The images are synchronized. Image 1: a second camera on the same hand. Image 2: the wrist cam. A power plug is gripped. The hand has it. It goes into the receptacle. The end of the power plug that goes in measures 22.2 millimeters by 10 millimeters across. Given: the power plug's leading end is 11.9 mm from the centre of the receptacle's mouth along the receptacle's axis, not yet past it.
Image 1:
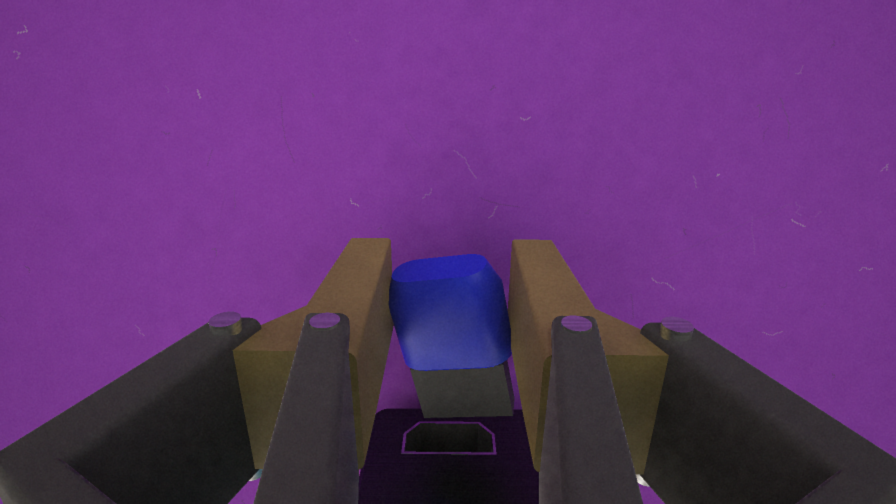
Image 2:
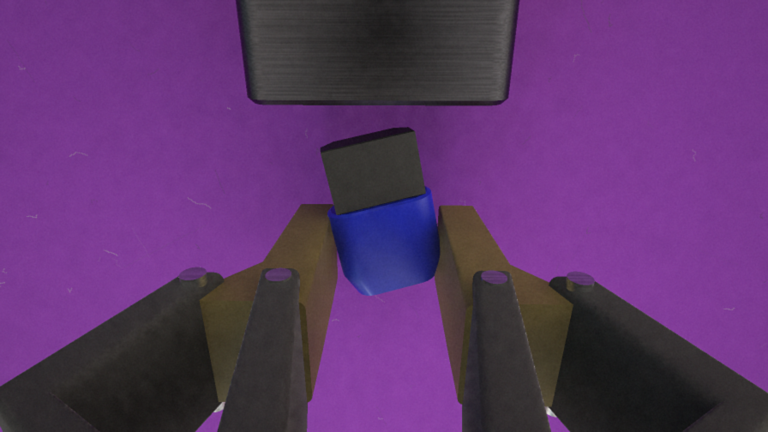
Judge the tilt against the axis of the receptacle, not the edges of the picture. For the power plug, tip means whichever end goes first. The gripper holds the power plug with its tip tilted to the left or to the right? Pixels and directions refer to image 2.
The tip is tilted to the left.

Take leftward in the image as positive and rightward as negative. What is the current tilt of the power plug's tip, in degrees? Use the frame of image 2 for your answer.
11°

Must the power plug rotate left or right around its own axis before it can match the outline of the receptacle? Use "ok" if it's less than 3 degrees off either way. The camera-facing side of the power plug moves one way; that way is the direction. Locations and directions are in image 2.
left

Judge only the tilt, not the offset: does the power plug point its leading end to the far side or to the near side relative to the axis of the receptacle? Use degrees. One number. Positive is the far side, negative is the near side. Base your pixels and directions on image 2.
3

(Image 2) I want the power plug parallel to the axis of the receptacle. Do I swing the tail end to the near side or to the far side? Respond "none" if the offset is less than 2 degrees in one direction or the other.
far side

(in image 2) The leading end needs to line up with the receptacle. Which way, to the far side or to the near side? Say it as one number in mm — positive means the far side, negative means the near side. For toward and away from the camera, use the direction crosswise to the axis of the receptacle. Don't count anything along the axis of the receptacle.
0.8
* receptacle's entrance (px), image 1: [449, 437]
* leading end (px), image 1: [470, 402]
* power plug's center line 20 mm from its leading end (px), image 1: [455, 338]
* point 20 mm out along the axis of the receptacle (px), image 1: [449, 373]
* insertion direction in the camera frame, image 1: [0.00, 0.92, 0.38]
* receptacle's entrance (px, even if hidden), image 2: [388, 85]
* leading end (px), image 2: [365, 137]
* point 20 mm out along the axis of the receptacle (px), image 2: [387, 169]
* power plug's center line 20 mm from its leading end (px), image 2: [382, 214]
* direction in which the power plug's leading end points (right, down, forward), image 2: [-0.20, -0.92, -0.35]
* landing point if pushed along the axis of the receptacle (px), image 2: [364, 85]
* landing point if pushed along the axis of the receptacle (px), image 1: [469, 440]

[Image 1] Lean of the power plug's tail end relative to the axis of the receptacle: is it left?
yes

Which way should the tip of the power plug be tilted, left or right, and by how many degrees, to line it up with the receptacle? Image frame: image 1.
Left, 12 degrees
